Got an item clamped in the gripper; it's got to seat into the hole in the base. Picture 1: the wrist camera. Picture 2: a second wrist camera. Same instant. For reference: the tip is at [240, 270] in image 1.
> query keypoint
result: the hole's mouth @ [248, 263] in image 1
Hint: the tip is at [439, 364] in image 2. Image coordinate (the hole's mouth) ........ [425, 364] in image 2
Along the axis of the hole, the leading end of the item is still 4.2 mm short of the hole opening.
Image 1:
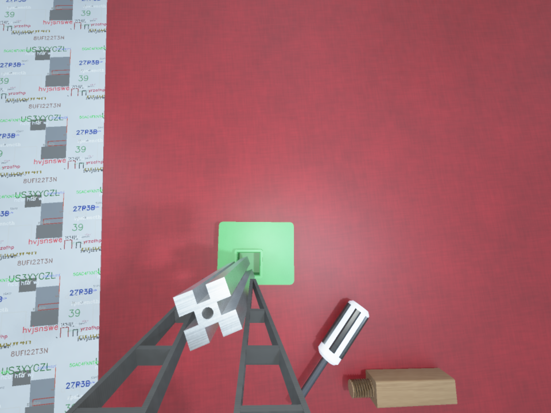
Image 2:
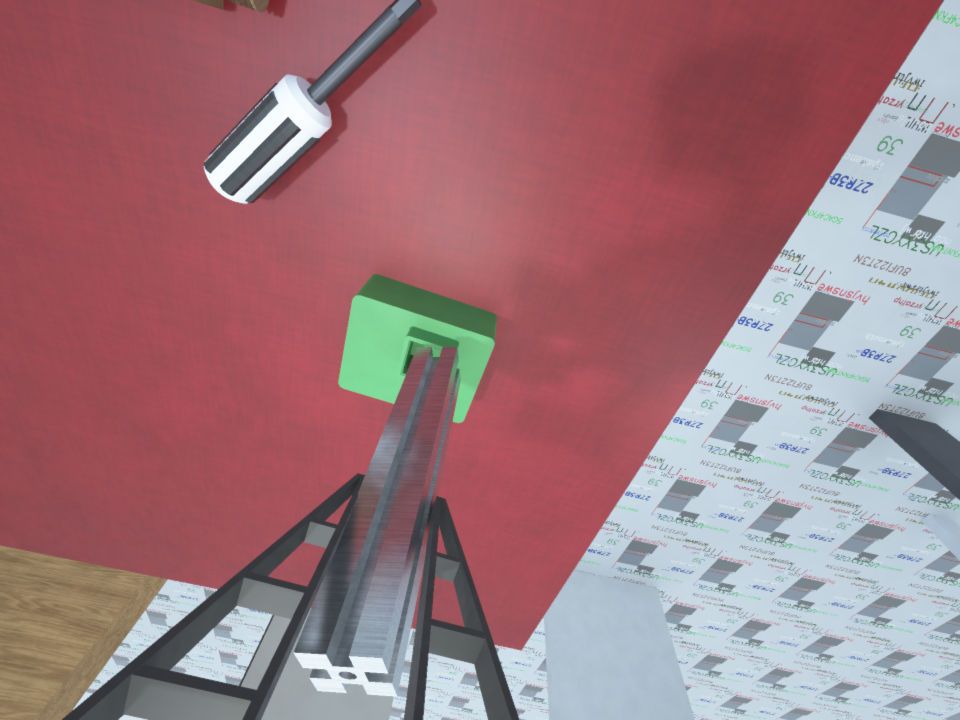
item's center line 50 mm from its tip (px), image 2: [419, 432]

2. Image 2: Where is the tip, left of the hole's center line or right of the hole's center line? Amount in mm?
right, 6.6 mm

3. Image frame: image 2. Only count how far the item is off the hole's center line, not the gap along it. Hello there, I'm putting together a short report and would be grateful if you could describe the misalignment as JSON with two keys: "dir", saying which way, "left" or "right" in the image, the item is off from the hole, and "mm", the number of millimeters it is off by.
{"dir": "right", "mm": 6.6}

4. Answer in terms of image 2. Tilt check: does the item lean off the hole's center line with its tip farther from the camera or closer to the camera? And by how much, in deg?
closer, 0.2°
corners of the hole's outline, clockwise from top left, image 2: [410, 341], [450, 354], [439, 385], [401, 374]
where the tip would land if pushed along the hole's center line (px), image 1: [241, 269]
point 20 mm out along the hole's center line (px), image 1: [247, 266]

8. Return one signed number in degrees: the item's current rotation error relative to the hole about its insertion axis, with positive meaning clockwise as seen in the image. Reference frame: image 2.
-21.4

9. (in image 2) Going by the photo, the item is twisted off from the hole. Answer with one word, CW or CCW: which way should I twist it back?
CW
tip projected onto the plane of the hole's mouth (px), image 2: [440, 359]
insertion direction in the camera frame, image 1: [-0.05, 0.14, 0.99]
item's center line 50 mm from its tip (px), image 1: [234, 278]

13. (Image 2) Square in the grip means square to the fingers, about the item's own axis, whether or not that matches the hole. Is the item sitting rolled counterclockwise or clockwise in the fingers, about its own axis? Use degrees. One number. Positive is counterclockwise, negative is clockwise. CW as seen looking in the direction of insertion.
+22.3
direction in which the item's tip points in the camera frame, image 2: [0.08, -0.53, 0.84]
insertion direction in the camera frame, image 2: [0.08, -0.53, 0.84]

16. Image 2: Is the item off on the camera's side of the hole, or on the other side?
the camera's side

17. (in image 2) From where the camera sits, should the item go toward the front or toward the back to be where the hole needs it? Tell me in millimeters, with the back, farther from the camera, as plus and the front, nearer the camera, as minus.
+5.5 mm
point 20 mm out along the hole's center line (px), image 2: [417, 387]
